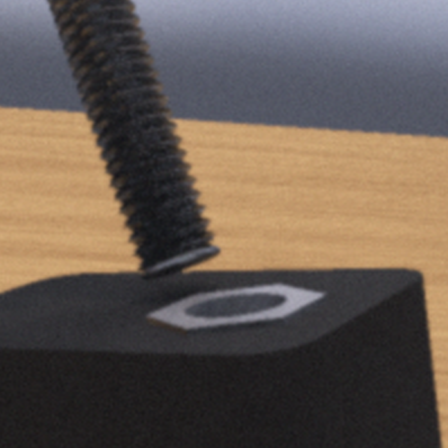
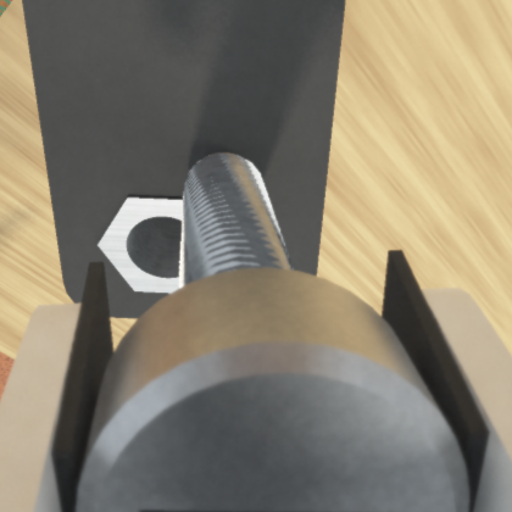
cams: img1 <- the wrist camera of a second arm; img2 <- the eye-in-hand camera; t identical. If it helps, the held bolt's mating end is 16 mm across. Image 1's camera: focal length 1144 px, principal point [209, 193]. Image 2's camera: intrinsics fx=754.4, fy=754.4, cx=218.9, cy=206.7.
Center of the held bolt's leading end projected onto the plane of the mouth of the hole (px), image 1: [185, 287]
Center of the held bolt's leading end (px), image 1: [182, 266]
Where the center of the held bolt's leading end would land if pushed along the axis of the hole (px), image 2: [224, 178]
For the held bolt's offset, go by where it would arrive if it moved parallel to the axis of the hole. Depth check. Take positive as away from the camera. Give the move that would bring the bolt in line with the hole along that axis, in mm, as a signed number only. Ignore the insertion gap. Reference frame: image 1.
-20.8
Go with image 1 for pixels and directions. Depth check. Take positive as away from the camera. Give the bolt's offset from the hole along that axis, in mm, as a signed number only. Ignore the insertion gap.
+20.8
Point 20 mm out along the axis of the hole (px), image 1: [220, 184]
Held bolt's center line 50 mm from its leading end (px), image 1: [95, 16]
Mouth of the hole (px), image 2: [165, 248]
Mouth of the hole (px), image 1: [235, 305]
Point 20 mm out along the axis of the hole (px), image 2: [152, 311]
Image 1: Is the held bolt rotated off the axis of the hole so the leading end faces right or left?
Right
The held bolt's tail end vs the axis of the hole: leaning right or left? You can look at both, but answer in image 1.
Left
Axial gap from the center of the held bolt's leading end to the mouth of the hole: 0.39 cm
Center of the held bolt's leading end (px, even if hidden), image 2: [223, 189]
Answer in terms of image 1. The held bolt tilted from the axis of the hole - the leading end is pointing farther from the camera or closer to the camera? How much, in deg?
Closer, 14.9 degrees
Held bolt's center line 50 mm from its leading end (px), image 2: [238, 288]
